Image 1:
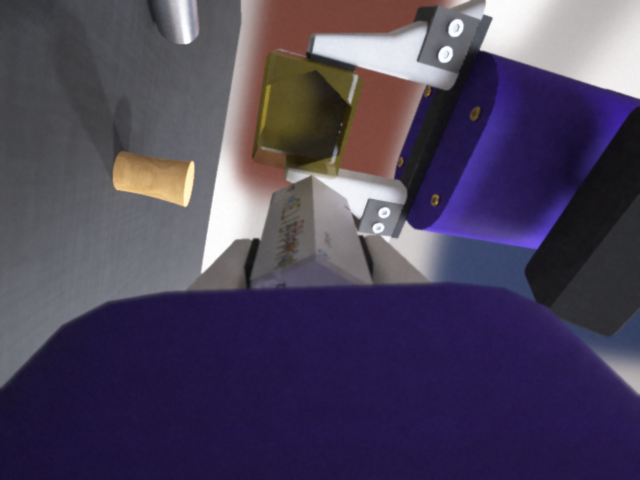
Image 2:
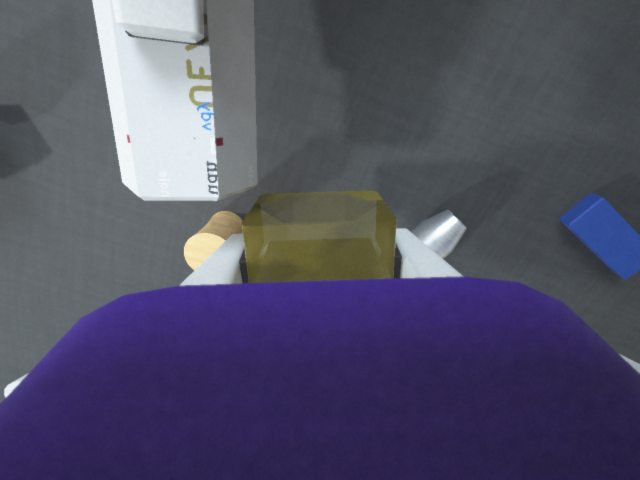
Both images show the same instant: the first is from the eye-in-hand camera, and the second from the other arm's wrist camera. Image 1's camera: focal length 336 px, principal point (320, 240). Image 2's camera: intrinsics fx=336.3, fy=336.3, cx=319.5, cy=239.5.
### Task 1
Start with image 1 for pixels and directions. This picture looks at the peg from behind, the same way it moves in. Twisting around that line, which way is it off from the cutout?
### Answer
Counterclockwise.

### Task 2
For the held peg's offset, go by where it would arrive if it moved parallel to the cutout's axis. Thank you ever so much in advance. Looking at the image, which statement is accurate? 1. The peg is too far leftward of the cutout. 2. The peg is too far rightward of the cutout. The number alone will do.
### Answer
2

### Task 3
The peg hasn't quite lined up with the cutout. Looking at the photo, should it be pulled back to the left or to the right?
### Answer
It should be pulled back to the left.

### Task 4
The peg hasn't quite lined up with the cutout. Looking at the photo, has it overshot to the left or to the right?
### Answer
It has overshot to the right.

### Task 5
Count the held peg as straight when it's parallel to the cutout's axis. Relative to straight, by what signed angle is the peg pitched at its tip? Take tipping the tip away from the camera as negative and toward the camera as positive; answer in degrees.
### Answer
-4°

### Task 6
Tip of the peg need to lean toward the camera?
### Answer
Yes

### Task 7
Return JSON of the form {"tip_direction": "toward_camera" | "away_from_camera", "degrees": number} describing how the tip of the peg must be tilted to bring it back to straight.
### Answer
{"tip_direction": "toward_camera", "degrees": 4}

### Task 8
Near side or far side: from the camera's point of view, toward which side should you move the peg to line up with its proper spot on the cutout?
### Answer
Near side

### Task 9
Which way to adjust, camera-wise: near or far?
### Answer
Near.

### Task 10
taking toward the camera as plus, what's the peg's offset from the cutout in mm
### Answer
-32 mm
